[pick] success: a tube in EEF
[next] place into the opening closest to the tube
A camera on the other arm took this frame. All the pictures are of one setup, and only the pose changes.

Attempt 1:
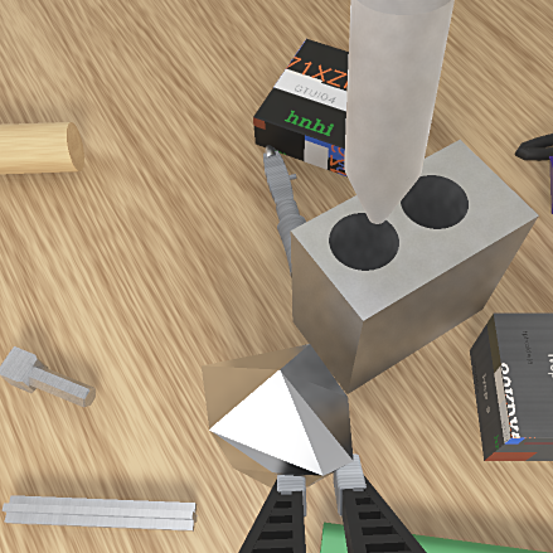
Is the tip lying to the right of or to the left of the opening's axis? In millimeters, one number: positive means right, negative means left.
+2.7

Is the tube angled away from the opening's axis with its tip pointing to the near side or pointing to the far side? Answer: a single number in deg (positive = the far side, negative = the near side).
-5

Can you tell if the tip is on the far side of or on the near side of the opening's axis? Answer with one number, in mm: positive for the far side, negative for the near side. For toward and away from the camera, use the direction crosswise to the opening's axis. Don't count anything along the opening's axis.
+0.7

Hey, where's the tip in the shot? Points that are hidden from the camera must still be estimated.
x=377, y=217

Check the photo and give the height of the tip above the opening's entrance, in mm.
11.1 mm

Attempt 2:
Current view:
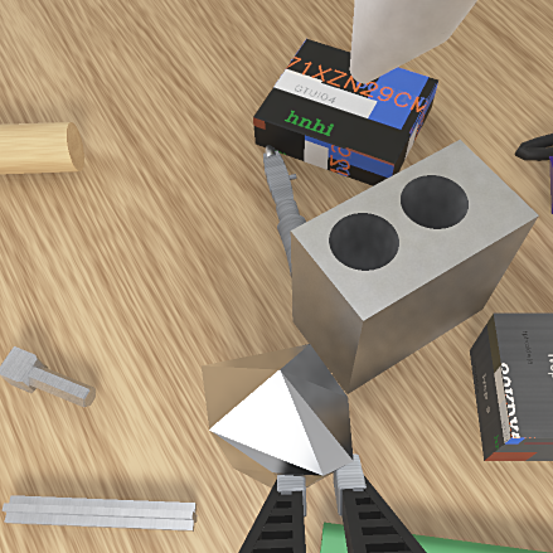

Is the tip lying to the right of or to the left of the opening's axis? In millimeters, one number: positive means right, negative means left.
-7.0

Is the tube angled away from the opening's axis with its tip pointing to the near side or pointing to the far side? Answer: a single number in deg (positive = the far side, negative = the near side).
+5

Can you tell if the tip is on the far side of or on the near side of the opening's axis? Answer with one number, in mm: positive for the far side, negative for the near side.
-3.7

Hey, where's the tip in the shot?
x=360, y=72

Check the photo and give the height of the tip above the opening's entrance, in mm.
61.7 mm

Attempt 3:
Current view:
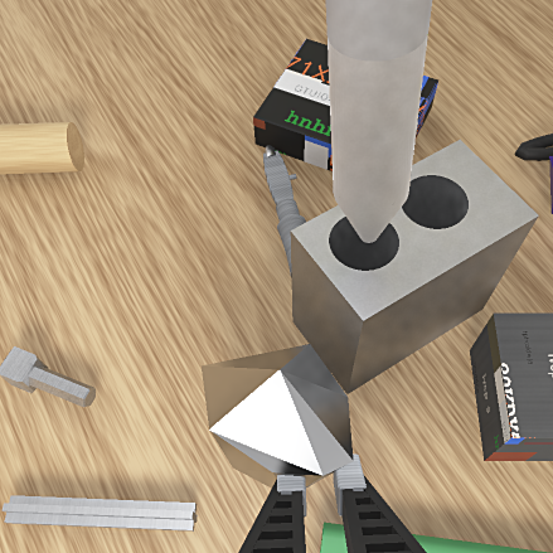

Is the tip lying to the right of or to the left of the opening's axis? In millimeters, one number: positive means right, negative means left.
+1.3

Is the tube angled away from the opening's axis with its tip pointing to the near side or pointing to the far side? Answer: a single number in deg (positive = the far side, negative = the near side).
-3

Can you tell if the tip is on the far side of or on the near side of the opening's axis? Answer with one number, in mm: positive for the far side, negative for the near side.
-1.7

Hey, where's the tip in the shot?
x=369, y=236

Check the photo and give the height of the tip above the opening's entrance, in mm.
4.8 mm

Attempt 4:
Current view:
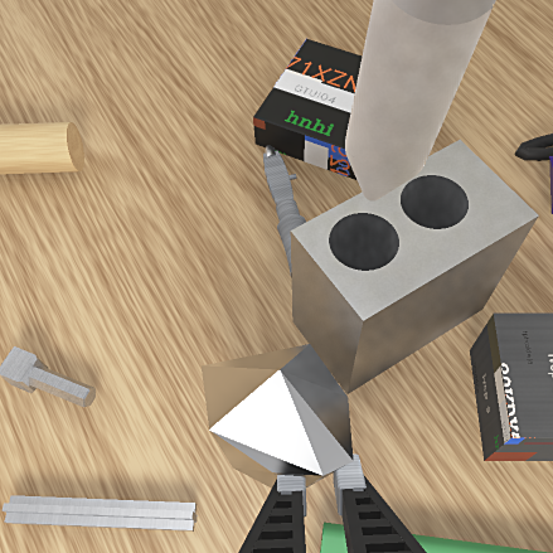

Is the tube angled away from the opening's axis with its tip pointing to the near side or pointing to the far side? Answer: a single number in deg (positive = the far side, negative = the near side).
+7

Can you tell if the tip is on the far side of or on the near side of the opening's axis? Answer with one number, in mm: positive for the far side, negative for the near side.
0.0

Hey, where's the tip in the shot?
x=372, y=192

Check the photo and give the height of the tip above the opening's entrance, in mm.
22.0 mm

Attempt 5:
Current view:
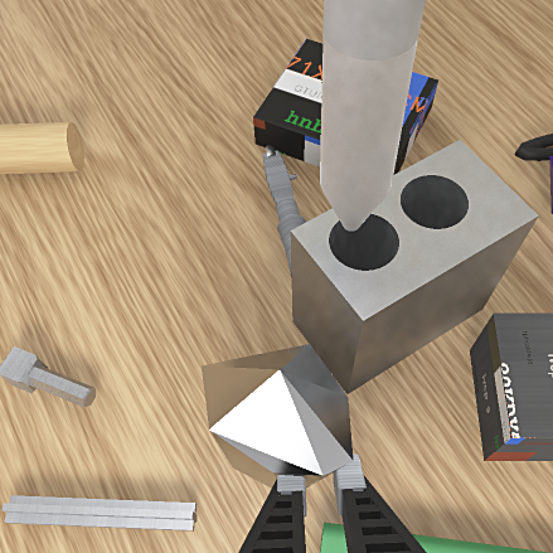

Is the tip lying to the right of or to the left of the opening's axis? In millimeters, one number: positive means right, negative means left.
-4.9

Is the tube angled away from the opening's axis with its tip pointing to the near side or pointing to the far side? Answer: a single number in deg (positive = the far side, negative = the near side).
-2

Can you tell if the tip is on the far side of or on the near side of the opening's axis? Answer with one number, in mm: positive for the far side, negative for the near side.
+5.2

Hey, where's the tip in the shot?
x=351, y=224

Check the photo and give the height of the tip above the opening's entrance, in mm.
0.7 mm

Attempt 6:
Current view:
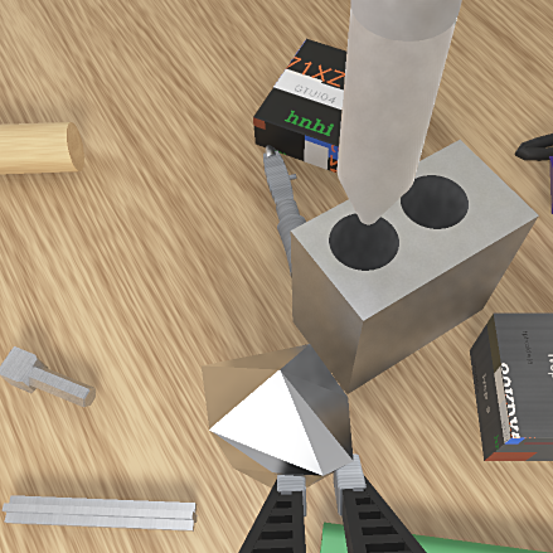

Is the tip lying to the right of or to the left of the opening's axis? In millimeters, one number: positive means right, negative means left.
0.0

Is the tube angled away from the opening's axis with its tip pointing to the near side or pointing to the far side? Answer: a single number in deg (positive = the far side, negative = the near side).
0

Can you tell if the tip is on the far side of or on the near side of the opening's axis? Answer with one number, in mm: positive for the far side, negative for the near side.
0.0

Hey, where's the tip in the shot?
x=368, y=217

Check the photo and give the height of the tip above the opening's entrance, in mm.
11.3 mm

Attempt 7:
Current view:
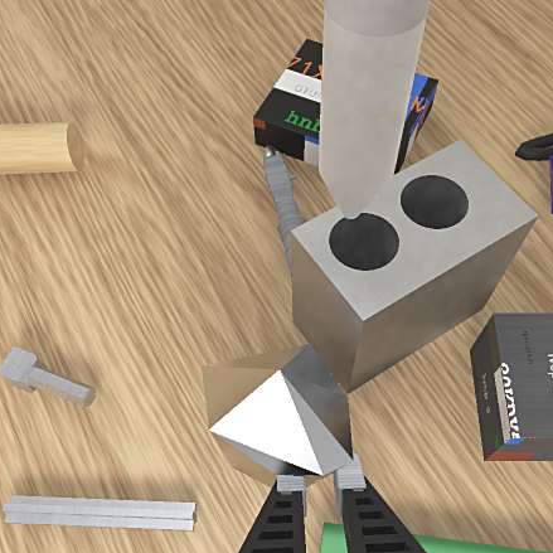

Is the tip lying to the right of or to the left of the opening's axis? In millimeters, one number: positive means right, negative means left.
-5.5

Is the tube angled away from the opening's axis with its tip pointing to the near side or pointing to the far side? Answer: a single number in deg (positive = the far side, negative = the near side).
0

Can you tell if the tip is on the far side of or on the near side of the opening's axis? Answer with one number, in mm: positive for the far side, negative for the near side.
+2.9

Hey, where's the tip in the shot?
x=350, y=212

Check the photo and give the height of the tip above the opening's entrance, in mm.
9.3 mm

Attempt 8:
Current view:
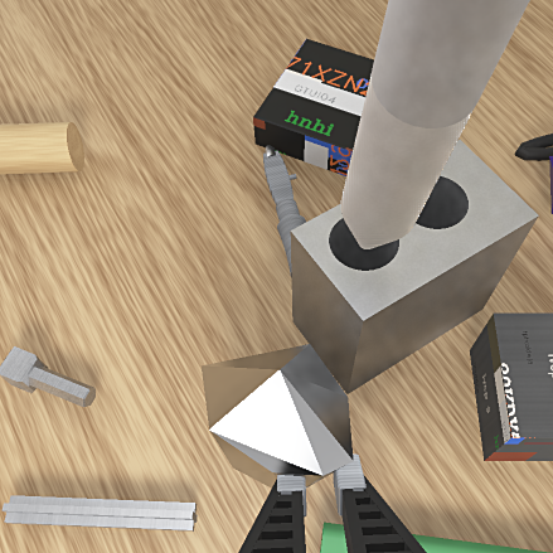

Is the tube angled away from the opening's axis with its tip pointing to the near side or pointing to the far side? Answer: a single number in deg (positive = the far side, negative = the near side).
+8

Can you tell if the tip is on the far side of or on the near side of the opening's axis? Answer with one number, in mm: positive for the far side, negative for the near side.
-6.6

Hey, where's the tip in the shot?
x=366, y=241

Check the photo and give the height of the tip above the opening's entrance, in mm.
8.5 mm
